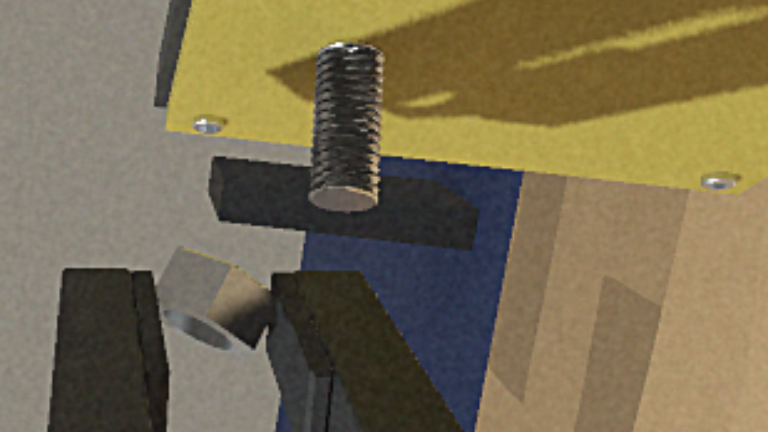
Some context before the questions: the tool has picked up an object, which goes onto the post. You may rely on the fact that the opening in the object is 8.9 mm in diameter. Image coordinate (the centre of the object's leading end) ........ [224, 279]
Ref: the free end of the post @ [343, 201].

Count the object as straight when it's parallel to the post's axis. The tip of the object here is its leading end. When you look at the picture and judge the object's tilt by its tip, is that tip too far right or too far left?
The tip is too far right.
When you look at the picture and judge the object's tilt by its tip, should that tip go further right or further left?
The tip should go further left.
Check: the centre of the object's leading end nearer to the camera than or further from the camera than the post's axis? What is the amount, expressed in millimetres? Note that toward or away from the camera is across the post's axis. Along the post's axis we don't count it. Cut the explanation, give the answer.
1.0 mm further
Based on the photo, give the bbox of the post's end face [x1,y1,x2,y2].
[309, 189, 377, 212]
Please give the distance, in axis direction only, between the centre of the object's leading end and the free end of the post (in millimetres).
10.1
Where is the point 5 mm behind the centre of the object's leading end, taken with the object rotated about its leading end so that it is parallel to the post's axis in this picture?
[221, 321]
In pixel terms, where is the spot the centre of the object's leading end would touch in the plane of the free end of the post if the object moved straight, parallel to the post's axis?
[231, 197]
